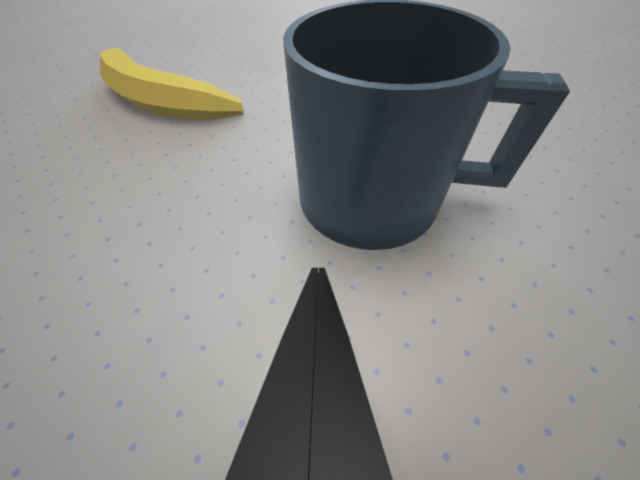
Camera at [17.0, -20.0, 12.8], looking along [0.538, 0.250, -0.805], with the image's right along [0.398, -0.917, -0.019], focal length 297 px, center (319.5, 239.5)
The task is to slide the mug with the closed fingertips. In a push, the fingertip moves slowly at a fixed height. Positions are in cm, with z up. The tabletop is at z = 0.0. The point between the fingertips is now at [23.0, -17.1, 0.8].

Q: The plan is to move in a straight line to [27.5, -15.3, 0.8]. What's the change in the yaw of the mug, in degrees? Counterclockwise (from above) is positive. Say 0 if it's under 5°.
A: -16
